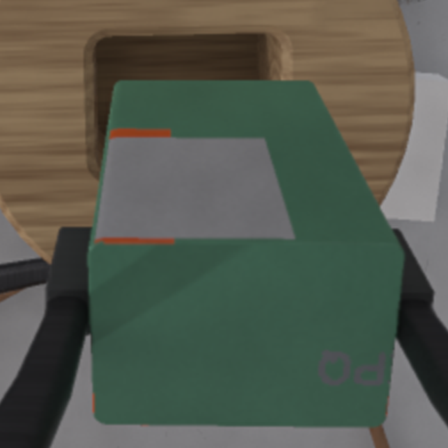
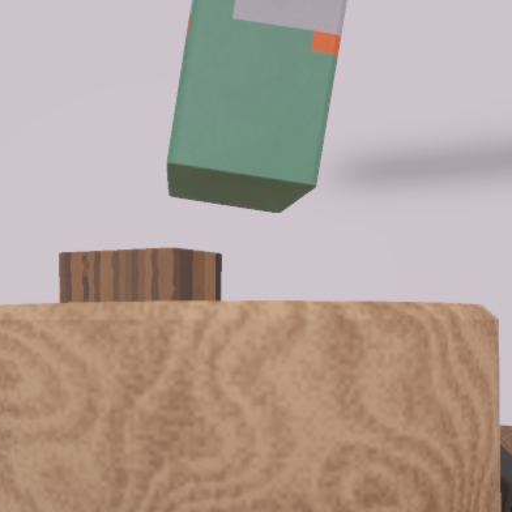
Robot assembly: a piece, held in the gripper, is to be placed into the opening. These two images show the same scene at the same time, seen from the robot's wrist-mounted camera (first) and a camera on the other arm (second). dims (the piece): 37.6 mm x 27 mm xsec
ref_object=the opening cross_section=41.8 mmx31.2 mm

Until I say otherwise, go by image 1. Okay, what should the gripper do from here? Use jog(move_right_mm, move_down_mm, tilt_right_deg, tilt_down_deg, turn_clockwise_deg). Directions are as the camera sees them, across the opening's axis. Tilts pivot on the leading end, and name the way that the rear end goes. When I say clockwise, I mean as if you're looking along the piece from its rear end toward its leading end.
jog(-2.4, -2.4, 3, -9, -1)
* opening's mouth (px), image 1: (188, 106)
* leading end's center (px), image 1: (212, 146)
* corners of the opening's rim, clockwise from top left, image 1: (91, 37), (283, 33), (282, 172), (95, 177)
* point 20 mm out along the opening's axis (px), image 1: (198, 128)
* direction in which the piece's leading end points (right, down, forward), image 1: [0.02, -0.31, 0.95]
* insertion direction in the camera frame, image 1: [-0.03, -0.16, 0.99]
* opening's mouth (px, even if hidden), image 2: (221, 308)
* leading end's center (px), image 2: (231, 192)
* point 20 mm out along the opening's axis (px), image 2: (221, 210)
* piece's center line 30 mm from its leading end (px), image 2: (254, 46)
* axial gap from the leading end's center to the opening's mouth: 24.2 mm
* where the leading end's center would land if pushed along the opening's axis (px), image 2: (232, 309)
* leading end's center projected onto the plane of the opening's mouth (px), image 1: (199, 116)
